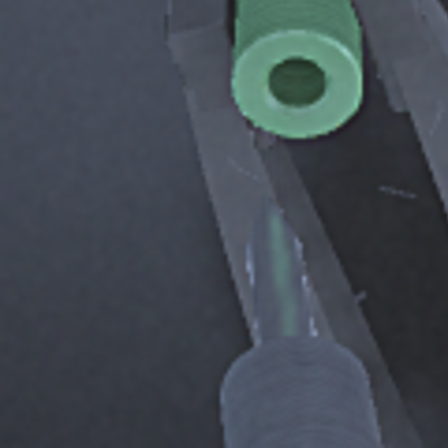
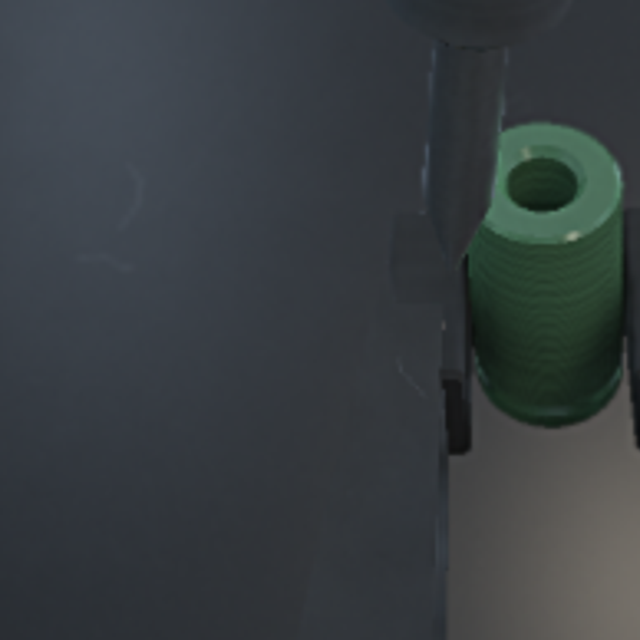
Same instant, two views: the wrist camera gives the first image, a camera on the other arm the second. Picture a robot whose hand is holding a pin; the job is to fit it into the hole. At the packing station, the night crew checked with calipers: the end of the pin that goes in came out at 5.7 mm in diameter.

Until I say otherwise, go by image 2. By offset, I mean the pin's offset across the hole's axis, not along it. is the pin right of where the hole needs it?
no
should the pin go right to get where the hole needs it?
yes
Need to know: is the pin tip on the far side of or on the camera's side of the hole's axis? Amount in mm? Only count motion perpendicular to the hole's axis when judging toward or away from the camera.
11.3 mm to the camera's side
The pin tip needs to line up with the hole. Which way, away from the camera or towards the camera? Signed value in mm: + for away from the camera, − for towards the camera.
+11.3
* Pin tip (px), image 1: x=265, y=197
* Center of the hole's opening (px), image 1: x=297, y=86
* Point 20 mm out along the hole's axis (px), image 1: x=296, y=206
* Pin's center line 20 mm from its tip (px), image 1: x=284, y=322
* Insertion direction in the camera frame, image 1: [0.08, -0.45, 0.89]
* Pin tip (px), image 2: x=452, y=268
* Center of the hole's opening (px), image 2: x=541, y=178
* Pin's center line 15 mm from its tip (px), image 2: x=463, y=131
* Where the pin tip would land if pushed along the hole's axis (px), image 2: x=453, y=286
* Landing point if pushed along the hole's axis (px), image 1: x=266, y=186
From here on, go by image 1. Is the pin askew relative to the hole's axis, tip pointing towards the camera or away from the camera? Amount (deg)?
1° away
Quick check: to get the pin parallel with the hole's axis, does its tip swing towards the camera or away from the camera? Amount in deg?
1° towards
